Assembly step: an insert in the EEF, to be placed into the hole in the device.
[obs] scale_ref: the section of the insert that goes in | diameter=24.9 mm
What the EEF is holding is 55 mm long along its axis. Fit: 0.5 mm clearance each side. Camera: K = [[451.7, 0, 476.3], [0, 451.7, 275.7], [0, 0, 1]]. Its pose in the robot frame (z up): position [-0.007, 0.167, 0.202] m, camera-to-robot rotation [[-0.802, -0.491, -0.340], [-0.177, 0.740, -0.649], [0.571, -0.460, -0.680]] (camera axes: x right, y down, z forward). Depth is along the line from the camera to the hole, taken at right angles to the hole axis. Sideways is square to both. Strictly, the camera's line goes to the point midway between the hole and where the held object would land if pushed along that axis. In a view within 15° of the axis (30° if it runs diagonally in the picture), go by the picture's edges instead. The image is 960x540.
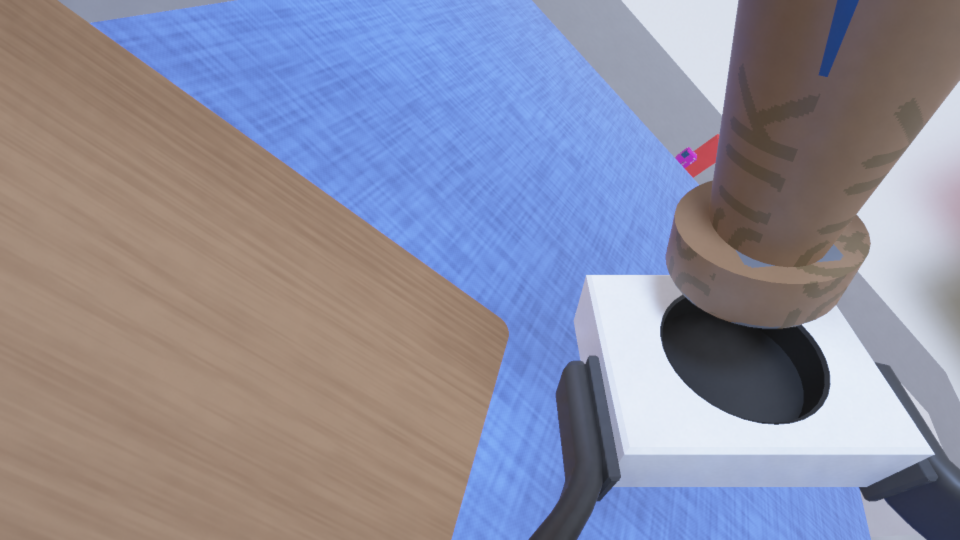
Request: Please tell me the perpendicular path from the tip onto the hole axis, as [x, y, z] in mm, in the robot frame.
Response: [-2.4, 6.7, 1.7]

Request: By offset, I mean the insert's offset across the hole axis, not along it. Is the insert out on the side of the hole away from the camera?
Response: Yes

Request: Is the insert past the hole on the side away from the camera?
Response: Yes

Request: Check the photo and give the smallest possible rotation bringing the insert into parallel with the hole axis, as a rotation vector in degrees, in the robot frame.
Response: [-2, -8, 2]
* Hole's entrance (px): (741, 348)
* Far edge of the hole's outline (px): (771, 305)
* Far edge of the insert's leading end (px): (775, 233)
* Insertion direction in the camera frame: [0.00, 0.66, 0.75]
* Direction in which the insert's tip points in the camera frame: [0.13, 0.70, 0.70]
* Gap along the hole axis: 11.9 mm
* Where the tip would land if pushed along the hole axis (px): (717, 314)
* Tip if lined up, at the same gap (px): (776, 305)
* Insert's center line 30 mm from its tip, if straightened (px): (866, 92)
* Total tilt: 9°
